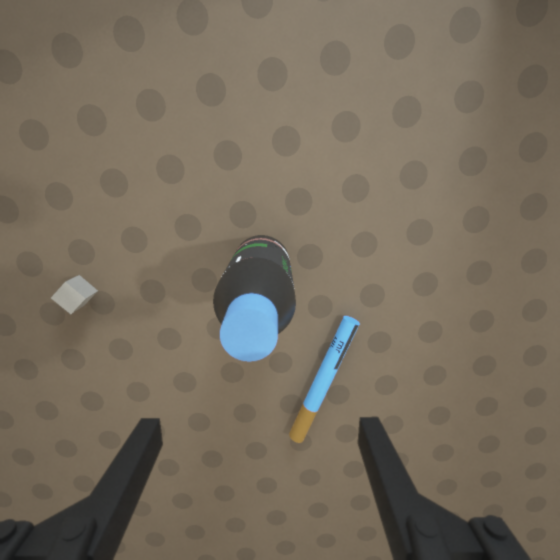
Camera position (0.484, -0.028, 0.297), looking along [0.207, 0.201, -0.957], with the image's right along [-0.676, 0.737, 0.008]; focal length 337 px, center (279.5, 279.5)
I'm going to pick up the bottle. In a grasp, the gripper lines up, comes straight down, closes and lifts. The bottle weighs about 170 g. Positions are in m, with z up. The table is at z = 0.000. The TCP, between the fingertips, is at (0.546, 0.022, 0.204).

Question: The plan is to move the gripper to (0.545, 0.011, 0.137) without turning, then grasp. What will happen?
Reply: It's held firmly, and lifts cleanly.

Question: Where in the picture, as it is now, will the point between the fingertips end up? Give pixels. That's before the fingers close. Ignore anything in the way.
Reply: (251, 323)

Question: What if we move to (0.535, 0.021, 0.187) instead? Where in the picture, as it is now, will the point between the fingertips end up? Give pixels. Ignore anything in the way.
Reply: (280, 378)

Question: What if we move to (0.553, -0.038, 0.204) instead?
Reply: (93, 333)

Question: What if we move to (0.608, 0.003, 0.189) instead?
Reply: (125, 470)

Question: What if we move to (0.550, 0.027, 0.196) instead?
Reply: (265, 429)

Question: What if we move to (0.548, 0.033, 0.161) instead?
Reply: (280, 378)

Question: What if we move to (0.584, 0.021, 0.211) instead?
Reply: (183, 513)

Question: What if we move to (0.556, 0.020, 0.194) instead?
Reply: (239, 423)

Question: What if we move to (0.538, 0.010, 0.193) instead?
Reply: (252, 376)
